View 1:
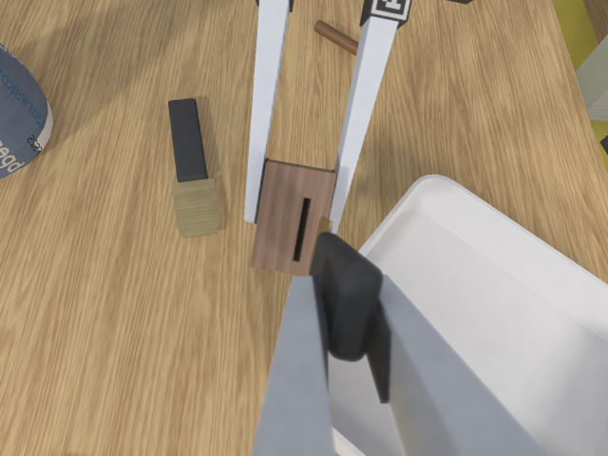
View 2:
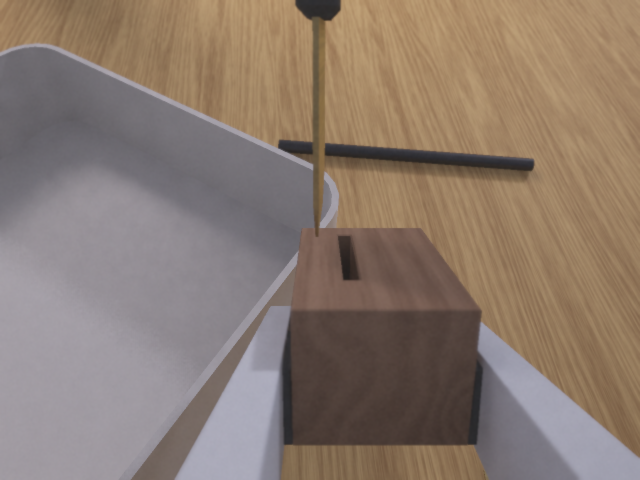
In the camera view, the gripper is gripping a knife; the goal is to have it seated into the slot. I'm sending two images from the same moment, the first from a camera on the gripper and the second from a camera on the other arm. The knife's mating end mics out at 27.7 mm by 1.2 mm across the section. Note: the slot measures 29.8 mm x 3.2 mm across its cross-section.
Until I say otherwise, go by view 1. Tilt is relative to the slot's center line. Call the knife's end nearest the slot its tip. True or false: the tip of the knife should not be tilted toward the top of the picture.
False
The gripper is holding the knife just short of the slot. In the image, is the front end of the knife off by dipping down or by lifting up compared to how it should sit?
down
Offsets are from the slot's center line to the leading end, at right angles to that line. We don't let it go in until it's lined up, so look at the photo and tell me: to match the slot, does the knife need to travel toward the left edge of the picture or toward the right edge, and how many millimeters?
Toward the left edge, 5 mm
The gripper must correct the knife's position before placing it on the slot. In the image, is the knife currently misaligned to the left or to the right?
To the right
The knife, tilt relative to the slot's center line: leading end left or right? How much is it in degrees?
0.9 degrees left
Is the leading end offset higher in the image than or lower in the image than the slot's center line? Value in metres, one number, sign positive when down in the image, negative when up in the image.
0.006
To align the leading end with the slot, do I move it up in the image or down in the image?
Up
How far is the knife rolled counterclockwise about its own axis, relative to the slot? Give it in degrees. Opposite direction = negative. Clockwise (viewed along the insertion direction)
-2.7
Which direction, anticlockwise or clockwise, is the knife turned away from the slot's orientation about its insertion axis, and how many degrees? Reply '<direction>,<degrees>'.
clockwise,2.7
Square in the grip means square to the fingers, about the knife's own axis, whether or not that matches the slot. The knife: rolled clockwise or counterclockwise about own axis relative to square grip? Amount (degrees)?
13.7 degrees clockwise
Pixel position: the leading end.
[314, 245]
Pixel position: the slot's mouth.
[301, 230]
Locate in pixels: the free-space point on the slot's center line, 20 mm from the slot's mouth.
[303, 239]
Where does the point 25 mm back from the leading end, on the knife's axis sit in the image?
[319, 253]
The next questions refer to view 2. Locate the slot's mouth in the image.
[347, 254]
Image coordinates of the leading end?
[319, 218]
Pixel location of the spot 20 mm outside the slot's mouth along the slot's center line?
[348, 163]
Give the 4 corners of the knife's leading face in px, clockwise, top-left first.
[320, 203], [322, 203], [318, 236], [315, 236]
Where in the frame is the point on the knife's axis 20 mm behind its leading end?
[319, 129]
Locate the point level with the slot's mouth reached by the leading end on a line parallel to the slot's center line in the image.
[319, 247]
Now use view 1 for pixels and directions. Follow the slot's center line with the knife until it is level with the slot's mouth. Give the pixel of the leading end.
[313, 242]
